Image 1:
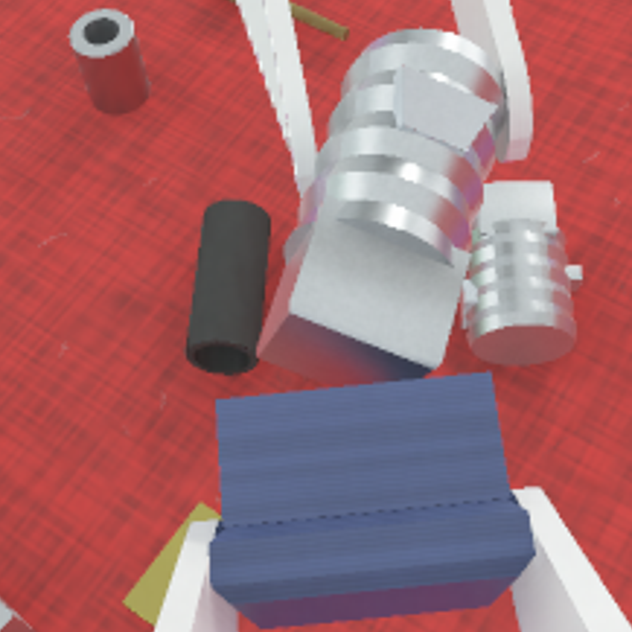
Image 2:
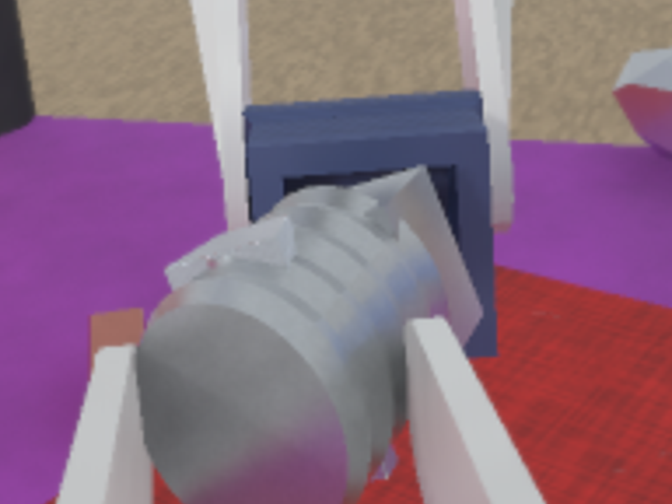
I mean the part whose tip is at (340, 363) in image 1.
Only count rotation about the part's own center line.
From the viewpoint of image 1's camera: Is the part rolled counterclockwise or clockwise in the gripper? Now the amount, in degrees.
clockwise, 19°

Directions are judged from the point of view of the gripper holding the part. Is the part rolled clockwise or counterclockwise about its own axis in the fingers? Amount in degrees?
counterclockwise, 19°

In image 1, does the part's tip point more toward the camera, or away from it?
toward
